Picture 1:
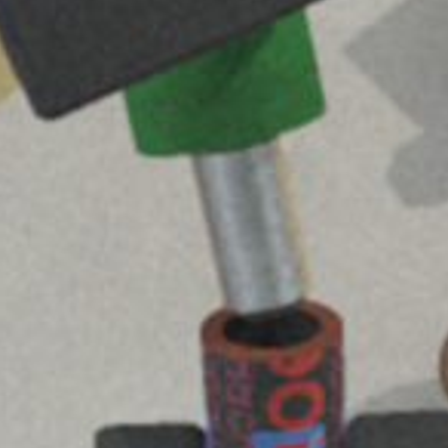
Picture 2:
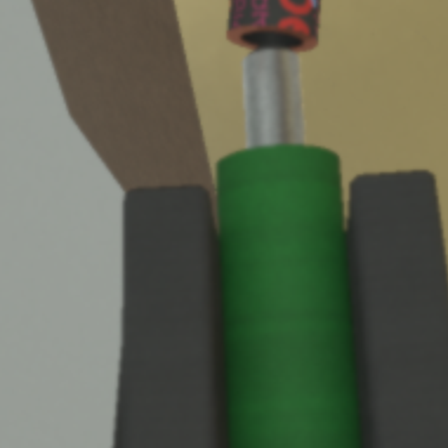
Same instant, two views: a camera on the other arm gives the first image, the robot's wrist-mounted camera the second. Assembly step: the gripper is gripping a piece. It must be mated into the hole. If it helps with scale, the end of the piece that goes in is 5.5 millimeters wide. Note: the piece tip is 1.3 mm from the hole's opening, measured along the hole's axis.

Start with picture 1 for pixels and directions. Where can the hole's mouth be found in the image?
x=271, y=327

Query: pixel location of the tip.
x=270, y=307

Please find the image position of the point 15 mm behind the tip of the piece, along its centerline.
x=216, y=61

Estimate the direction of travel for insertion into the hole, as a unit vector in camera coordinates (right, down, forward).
[0.06, 0.93, 0.36]

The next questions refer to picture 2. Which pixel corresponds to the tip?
x=270, y=53

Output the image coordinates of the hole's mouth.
x=271, y=39

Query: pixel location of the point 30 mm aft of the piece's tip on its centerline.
x=290, y=372

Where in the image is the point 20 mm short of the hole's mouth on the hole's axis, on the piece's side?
x=251, y=249

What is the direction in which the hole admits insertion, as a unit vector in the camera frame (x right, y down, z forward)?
[0.10, -0.96, 0.27]

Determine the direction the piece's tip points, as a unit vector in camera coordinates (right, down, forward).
[-0.05, -0.91, 0.40]

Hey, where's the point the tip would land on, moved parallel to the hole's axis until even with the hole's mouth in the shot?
x=271, y=39

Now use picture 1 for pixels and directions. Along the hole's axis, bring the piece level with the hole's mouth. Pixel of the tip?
x=271, y=327

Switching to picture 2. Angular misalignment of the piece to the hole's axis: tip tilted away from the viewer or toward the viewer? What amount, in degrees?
Away, 8°

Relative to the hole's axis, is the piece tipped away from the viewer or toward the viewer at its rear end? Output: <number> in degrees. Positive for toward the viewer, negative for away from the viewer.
+8

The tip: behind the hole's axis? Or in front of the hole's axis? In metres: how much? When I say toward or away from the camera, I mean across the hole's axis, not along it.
0.0000 m

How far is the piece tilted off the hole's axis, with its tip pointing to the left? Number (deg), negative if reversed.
+8

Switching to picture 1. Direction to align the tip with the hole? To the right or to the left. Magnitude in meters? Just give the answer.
0.0000 m
